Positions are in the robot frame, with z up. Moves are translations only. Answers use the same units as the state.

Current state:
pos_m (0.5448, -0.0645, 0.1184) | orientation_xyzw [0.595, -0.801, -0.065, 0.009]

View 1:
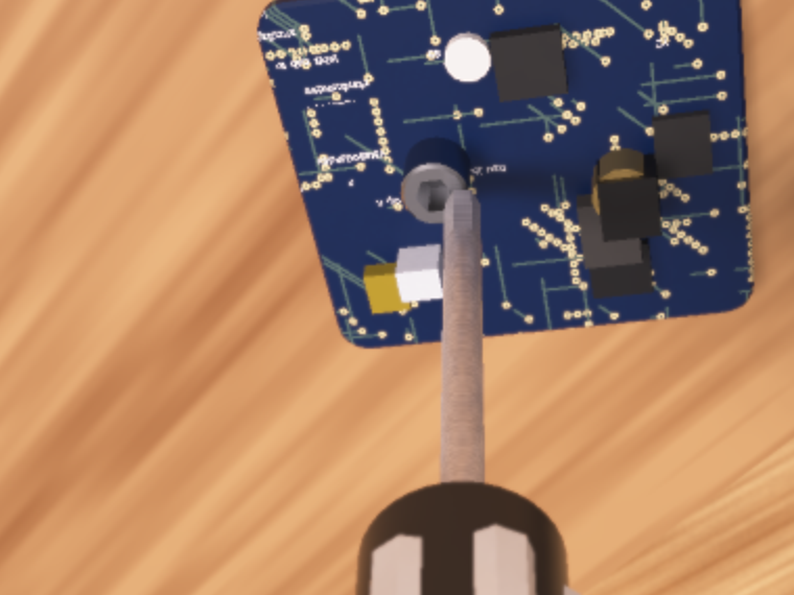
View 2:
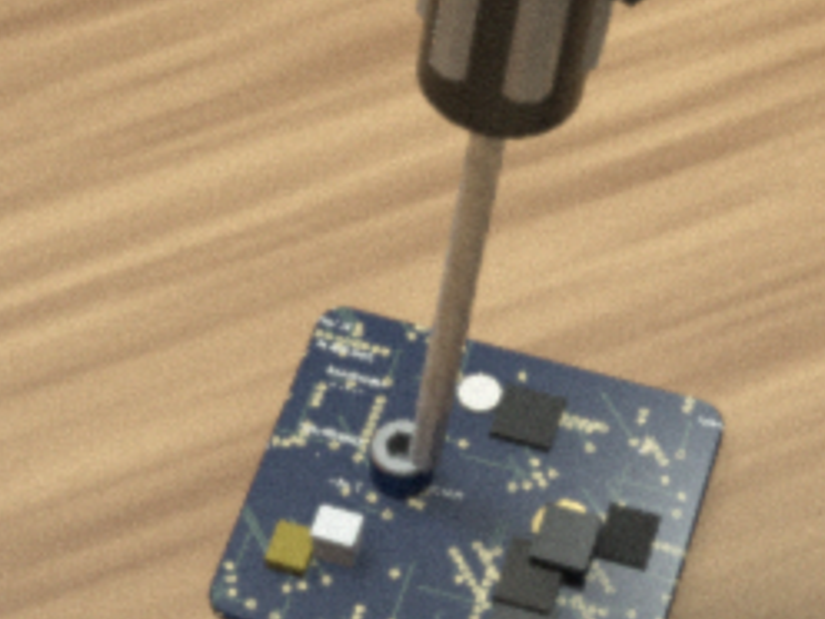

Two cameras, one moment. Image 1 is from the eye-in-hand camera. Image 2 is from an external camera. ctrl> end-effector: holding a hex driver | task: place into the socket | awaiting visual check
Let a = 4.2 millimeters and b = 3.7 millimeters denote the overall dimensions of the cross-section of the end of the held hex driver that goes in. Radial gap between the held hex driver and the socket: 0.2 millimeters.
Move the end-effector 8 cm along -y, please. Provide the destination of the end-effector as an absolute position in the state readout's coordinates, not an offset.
(0.5448, -0.1445, 0.1184)

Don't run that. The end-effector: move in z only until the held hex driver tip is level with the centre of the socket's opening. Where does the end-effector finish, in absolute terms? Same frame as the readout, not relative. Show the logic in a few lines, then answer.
Now at (0.5448, -0.0645, 0.1184)
Move by (0.0000, 0.0000, -0.0004)
x: 0.5448 + 0.0000 = 0.5448
y: -0.0645 + 0.0000 = -0.0645
z: 0.1184 - 0.0004 = 0.1180
So: (0.5448, -0.0645, 0.1180)

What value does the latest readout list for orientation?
[0.595, -0.801, -0.065, 0.009]
